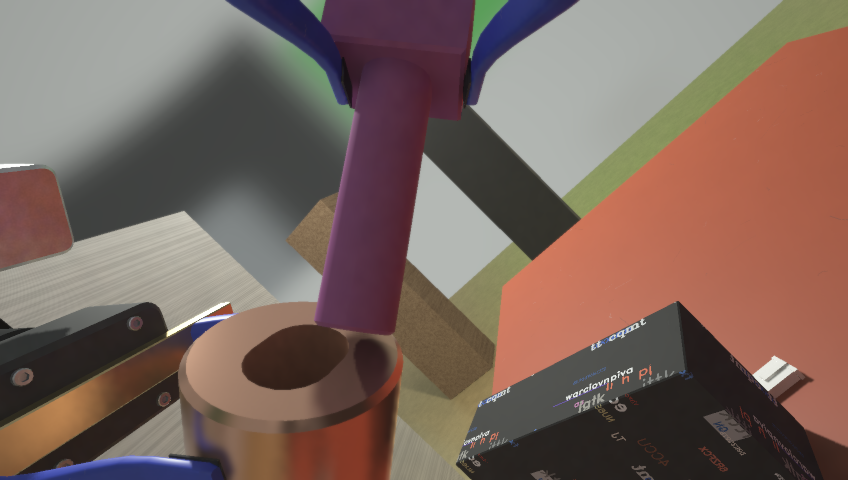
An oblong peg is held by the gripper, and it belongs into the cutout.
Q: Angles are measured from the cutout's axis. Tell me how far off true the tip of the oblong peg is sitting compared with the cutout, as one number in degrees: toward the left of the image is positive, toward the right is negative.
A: 8°

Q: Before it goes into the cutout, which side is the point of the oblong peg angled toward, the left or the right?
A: It's angled toward the left.

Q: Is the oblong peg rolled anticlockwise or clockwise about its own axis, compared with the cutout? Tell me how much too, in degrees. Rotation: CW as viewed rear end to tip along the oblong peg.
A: 14° anticlockwise

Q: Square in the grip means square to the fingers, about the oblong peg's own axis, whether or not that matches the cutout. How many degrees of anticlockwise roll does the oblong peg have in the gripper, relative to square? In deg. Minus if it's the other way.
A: -3

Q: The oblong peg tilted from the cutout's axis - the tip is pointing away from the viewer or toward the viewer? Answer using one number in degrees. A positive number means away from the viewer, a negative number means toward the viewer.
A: -30

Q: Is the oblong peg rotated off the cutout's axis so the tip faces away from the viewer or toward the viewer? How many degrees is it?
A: 30° toward

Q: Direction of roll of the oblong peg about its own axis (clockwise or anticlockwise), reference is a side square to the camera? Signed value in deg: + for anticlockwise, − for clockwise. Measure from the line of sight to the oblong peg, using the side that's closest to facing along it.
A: -11
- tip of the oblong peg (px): (355, 330)
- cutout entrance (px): (298, 353)
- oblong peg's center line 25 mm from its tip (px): (373, 229)
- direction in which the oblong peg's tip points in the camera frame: [-0.15, 0.97, -0.19]
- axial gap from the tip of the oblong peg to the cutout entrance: 7 mm
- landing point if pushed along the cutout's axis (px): (353, 353)
